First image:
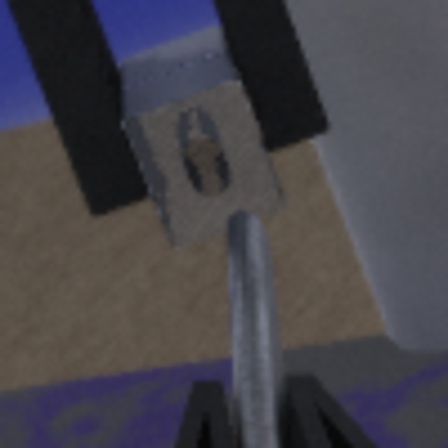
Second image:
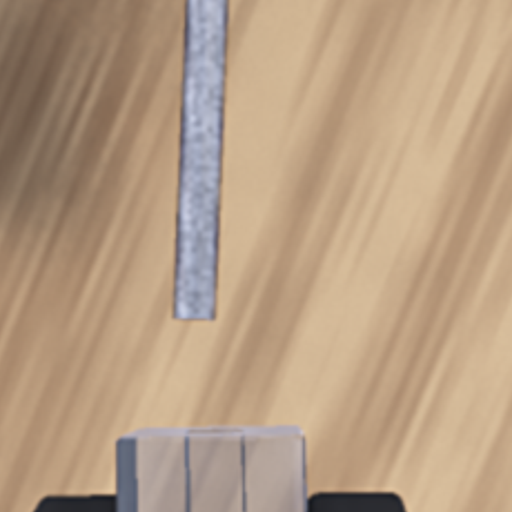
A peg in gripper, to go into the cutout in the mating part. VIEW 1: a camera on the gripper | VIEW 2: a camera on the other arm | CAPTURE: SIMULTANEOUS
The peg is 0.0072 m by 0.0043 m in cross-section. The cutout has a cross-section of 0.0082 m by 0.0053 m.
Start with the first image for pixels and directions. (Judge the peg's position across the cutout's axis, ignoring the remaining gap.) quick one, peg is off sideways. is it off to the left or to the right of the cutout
to the right

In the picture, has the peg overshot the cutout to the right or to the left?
It has overshot to the right.

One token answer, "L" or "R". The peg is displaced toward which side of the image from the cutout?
R

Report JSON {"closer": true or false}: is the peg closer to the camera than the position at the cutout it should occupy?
{"closer": false}

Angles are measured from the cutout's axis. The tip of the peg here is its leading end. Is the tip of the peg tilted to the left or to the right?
The tip is tilted to the right.
